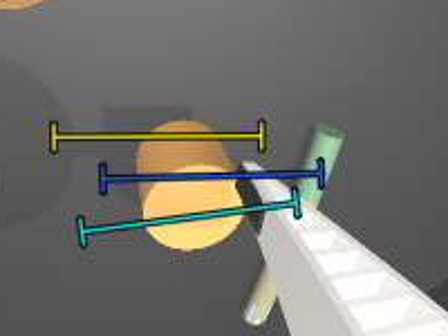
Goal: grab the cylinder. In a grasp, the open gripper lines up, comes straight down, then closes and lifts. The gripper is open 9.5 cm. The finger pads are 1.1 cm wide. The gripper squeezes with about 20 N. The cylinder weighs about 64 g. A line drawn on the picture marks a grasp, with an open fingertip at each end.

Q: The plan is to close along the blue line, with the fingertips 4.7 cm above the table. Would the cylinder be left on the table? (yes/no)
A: yes
